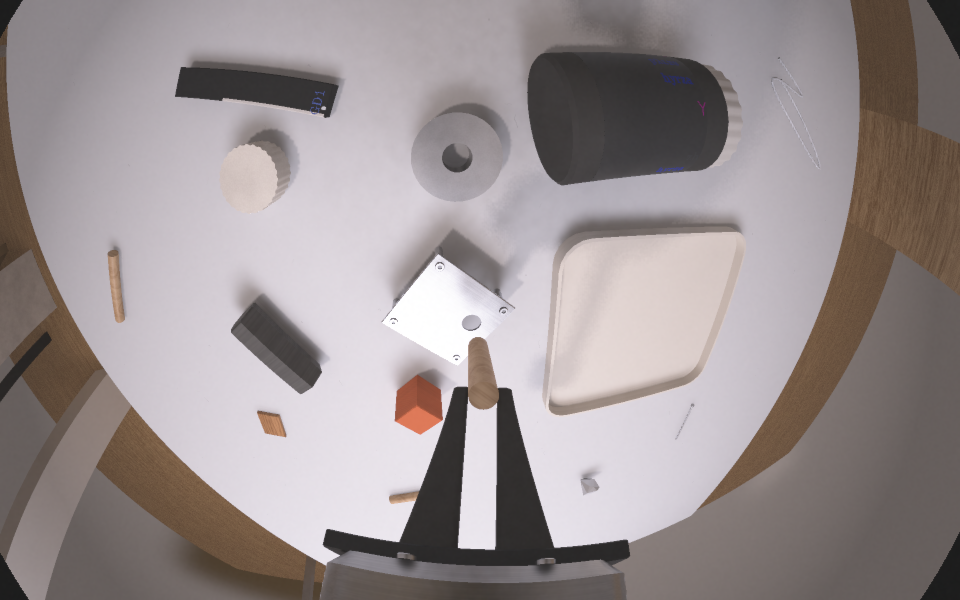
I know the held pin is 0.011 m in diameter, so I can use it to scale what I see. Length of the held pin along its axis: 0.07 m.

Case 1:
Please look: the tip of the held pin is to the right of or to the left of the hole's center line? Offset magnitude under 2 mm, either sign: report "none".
none

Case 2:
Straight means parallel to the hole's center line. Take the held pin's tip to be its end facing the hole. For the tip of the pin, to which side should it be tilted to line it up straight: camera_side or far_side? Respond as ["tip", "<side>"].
["tip", "camera_side"]
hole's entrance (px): (471, 322)
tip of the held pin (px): (477, 346)
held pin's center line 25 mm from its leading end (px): (479, 359)
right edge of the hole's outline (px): (481, 321)
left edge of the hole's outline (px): (461, 324)
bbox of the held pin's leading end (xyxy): [467, 336, 487, 355]
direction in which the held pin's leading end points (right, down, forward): [-0.02, -0.10, 0.99]
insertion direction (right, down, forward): [-0.12, -0.50, 0.86]
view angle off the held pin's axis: 15°
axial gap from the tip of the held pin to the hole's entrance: 23.1 mm
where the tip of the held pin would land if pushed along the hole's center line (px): (473, 322)
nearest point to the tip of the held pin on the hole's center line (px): (476, 346)
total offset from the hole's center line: 1.0 mm
